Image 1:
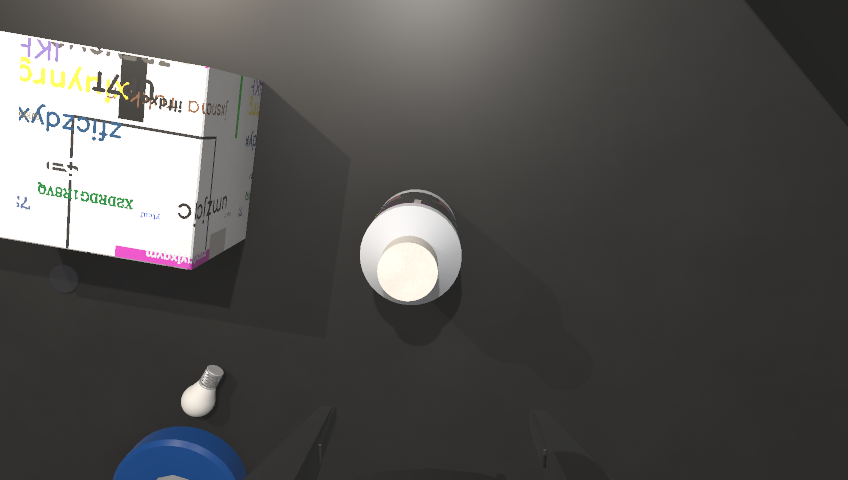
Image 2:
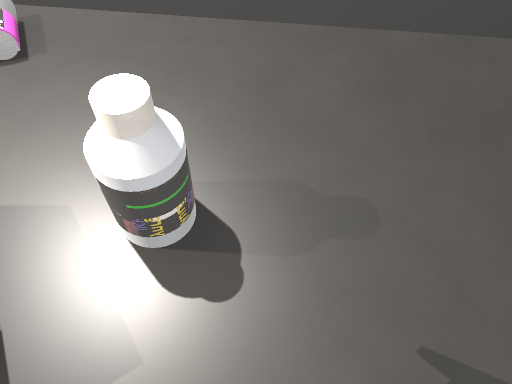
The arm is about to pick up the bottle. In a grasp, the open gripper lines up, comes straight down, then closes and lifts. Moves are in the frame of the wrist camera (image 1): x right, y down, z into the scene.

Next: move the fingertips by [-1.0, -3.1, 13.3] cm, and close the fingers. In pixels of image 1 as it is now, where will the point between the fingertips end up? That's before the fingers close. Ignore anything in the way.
[407, 263]

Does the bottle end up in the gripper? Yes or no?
Yes

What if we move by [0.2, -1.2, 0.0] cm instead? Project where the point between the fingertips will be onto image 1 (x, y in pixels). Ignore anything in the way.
[441, 364]

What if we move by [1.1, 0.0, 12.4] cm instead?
[452, 332]

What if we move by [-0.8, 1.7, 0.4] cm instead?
[399, 477]
